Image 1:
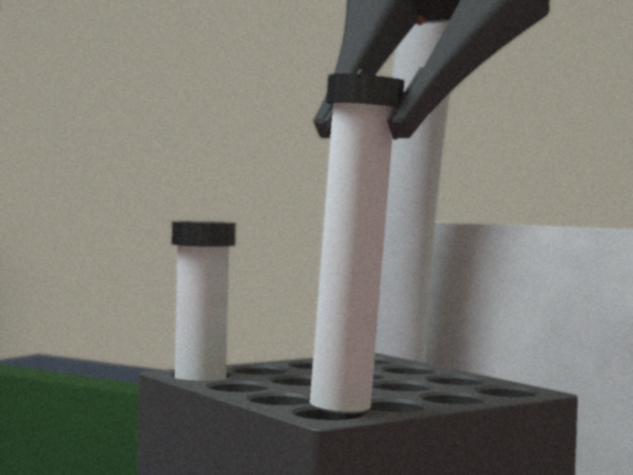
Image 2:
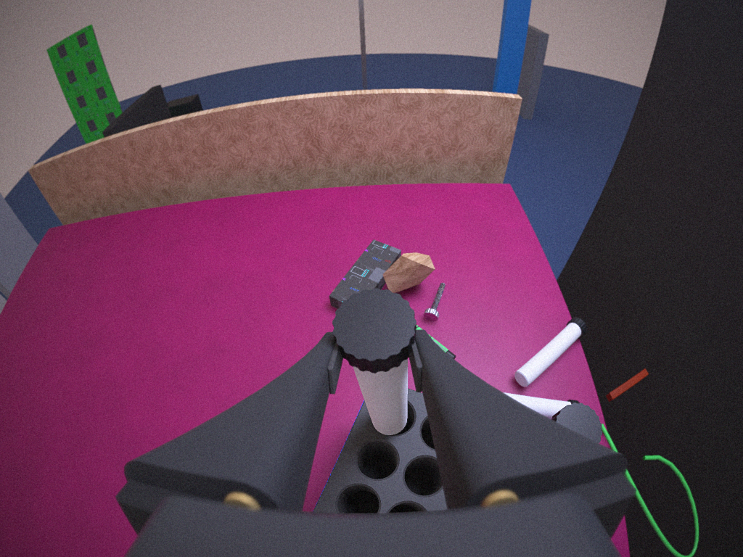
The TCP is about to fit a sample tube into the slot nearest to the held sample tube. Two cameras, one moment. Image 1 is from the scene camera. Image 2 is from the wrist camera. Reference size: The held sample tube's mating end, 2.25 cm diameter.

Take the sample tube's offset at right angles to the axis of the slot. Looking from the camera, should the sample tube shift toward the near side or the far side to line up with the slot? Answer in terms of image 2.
Far side

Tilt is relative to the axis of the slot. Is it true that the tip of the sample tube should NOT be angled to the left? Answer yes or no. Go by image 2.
no

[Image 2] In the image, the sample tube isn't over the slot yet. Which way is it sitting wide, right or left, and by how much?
Left, 3.4 mm
